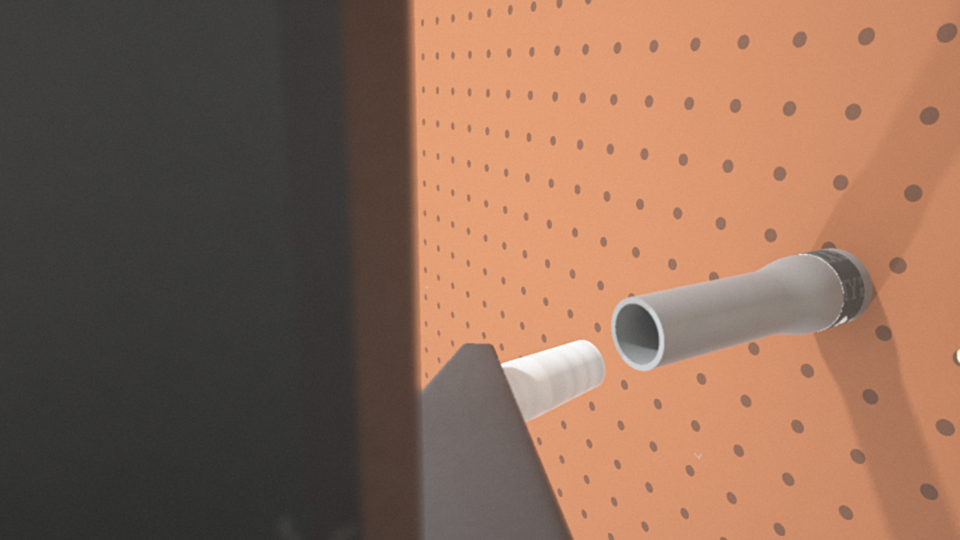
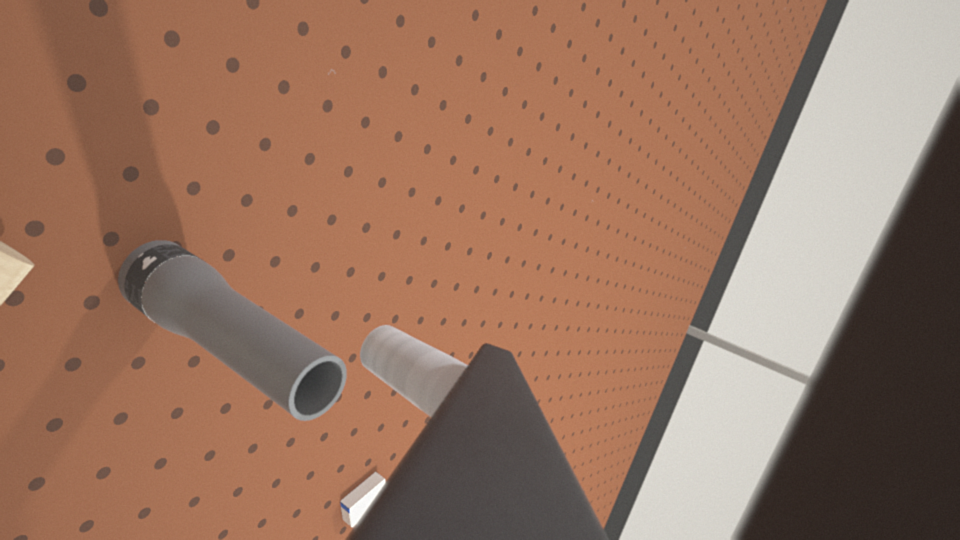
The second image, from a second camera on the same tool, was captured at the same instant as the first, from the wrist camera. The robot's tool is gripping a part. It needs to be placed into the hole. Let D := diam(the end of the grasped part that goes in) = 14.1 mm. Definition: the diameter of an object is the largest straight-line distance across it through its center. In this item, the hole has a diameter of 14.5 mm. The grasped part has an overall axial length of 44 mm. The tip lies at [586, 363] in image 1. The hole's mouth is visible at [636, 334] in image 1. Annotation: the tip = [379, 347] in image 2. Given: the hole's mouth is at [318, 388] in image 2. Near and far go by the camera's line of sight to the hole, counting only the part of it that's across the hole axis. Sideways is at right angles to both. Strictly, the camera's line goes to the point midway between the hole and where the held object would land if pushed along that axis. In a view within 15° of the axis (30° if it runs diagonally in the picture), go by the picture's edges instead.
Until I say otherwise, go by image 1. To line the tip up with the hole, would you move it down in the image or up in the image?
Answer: up
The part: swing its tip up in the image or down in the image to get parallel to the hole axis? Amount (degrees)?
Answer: down, 5.2°
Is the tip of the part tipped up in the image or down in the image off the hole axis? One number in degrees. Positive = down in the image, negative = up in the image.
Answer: -5.2
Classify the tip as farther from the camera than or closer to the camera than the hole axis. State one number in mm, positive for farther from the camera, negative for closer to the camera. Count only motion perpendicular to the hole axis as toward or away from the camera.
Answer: 17.3
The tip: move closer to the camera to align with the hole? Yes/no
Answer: yes
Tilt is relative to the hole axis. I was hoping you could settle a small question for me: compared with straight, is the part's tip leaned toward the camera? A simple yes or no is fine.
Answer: No
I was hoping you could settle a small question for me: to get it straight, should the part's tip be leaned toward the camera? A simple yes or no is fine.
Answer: Yes
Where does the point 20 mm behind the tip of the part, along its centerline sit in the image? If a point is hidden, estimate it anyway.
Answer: [527, 387]
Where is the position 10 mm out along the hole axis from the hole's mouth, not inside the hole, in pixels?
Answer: [603, 342]
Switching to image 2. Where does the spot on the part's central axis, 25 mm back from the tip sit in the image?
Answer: [446, 389]
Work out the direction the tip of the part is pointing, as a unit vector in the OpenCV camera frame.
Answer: [-0.71, -0.31, 0.63]
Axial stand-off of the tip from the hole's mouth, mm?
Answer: 3.1 mm
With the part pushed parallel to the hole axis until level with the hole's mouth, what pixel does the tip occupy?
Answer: [371, 342]
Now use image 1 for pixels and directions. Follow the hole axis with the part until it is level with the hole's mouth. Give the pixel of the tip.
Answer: [596, 361]
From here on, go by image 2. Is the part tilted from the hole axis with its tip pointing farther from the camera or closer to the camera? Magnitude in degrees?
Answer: farther, 7.4°
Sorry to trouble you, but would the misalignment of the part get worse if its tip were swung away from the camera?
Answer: Yes
